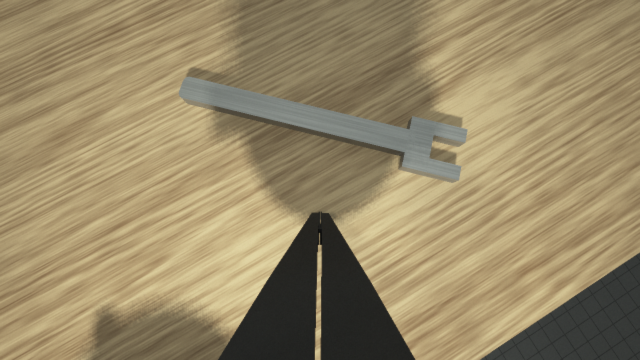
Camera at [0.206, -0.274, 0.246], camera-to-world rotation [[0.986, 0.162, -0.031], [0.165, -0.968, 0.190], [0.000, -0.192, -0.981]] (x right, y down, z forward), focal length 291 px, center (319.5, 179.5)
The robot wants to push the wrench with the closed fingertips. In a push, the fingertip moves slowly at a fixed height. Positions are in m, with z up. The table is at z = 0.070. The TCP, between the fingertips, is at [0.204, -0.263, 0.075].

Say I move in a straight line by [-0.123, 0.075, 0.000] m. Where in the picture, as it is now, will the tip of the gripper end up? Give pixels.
[152, 72]

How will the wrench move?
It slides along with almost no turn.
